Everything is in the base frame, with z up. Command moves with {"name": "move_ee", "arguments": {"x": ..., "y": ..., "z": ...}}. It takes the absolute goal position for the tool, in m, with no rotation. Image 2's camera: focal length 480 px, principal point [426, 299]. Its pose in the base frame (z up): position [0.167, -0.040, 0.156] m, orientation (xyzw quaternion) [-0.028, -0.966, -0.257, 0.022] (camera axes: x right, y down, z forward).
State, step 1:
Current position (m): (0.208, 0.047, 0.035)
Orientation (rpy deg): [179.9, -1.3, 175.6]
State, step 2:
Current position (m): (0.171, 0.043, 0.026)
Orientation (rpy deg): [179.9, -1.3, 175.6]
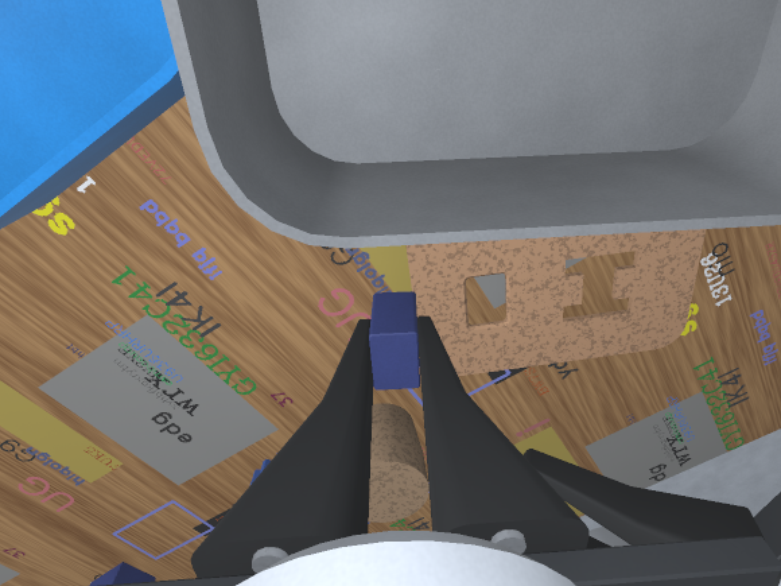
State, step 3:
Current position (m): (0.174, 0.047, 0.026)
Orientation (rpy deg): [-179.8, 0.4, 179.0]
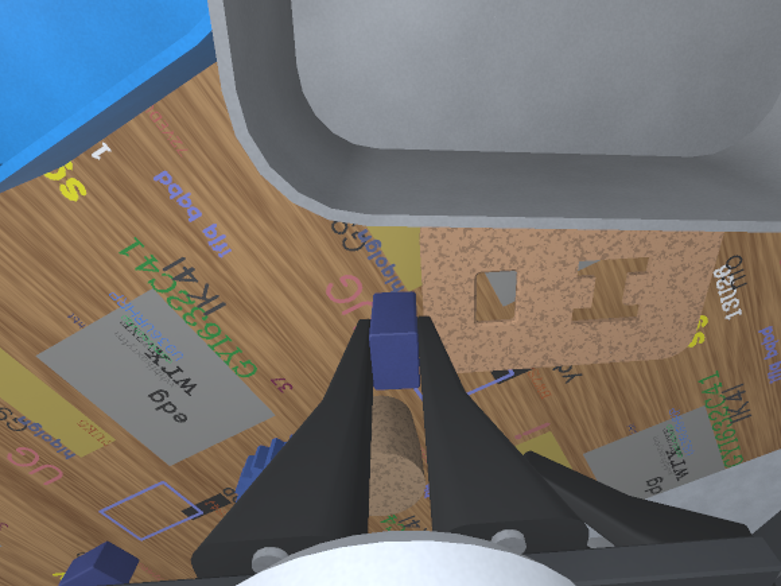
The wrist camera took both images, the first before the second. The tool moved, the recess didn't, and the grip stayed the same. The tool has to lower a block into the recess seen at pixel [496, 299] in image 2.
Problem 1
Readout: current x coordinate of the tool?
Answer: 0.174 m

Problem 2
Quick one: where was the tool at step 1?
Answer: (0.208, 0.047, 0.035)

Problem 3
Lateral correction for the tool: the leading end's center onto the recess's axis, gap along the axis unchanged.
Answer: {"name": "move_ee", "arguments": {"x": 0.137, "y": 0.049, "z": 0.026}}

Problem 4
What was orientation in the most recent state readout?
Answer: [-179.8, 0.4, 179.0]
